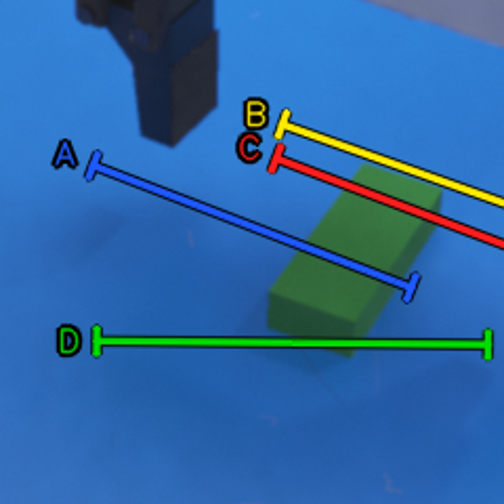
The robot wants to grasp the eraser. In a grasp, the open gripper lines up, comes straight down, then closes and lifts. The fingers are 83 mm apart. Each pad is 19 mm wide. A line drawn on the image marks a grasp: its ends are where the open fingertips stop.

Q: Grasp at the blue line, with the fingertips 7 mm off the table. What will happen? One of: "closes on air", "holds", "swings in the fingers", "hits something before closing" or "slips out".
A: holds
